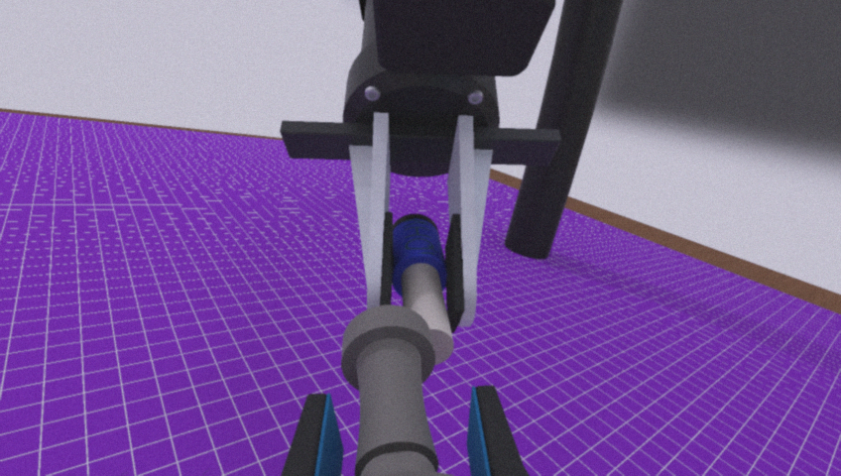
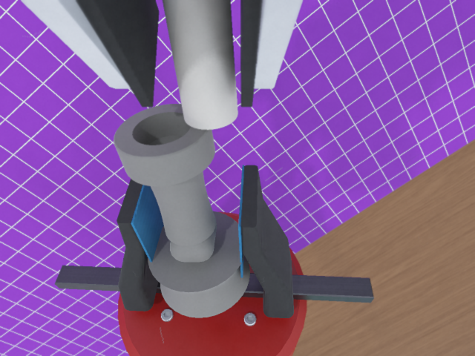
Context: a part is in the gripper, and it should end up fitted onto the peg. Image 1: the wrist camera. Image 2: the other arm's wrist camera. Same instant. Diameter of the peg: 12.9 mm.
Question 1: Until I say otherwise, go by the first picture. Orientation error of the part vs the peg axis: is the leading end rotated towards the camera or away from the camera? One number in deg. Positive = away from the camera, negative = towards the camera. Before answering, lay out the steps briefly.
If it were straight, the part would be seen about 42° from end-on
It's seen about 42° from end-on
Its back end leans 42 - 42 = 0°
Answer: 0

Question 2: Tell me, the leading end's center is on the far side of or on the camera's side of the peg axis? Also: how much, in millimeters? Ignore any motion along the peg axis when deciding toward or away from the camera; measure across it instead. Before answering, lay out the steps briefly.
The first picture: leading end at (387, 339), peg at (429, 347)
The second picture: leading end at (162, 127), peg at (211, 114)
Let g be the gap along the axis, d the offset away from the first picture's camera, and s the offset to the right in the first picture
s ≈ -11.0 mm
In the first picture it looks -3.5 mm out along the axis: 0.68 g + 0.73 d + 0.05 s = -3.5
In the second picture it looks 1.7 mm out along the axis: 0.86 g - 0.5 d + 0.11 s = 1.7
Solving: g = 0.7 mm, d = -4.7 mm
Answer: 4.7 mm to the camera's side

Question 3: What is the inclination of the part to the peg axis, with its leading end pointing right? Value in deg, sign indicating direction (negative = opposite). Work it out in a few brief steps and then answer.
Leading end at (387, 339)
30 mm back along its center line: (395, 445)
If it were straight, that would be at (388, 445)
The difference has a component of 6.9 px right
At about 5.16 px/mm, that's 6.9 / 5.16 = 1.3 mm
Its back end leans asin(1.3 / 30) = 2° that way, so its leading end points left
Answer: -2
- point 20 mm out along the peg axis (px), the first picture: (438, 410)
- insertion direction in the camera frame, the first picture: [-0.07, -0.46, 0.89]
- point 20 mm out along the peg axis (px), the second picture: (218, 177)
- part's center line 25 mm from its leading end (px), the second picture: (183, 202)
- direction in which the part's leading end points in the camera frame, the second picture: [-0.10, -0.74, -0.66]
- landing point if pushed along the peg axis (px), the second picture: (161, 125)
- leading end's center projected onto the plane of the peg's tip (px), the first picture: (387, 338)
